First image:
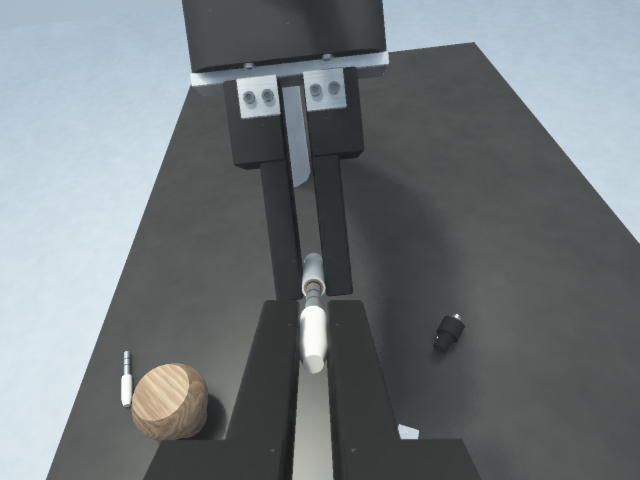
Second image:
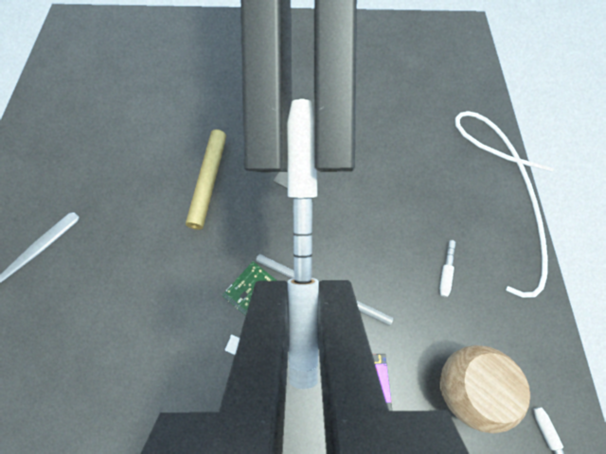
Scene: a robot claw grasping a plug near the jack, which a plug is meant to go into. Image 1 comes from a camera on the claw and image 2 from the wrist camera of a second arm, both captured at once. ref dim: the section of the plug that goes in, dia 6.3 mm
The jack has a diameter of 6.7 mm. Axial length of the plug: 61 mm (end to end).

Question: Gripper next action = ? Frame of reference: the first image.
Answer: It's lined up and straight, so guide it straight in.
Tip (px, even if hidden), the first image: [313, 288]
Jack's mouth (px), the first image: [313, 288]
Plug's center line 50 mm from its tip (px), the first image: [313, 345]
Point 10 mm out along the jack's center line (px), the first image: [313, 296]
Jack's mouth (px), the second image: [303, 281]
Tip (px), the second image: [303, 281]
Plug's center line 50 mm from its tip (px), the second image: [301, 135]
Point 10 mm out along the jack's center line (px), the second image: [302, 253]
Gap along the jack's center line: 0.2 mm
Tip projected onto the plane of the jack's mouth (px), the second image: [303, 281]
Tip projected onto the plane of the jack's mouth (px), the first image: [313, 288]

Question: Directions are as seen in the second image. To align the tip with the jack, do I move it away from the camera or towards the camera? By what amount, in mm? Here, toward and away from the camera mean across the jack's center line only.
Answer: Towards, 0.1 mm
